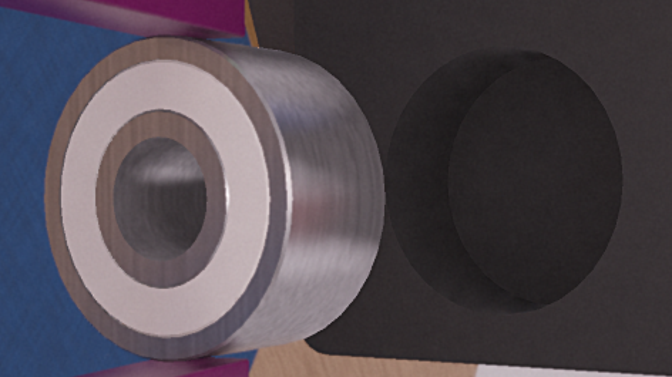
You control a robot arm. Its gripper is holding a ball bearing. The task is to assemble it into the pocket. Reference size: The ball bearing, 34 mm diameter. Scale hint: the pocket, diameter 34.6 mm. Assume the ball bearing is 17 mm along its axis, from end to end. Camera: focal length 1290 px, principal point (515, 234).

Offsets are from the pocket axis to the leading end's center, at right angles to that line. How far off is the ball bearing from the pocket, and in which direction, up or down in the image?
2.2 mm down

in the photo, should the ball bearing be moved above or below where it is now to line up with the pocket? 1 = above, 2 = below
1

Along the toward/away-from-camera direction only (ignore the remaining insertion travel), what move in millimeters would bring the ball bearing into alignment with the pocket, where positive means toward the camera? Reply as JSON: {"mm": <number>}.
{"mm": 15.7}
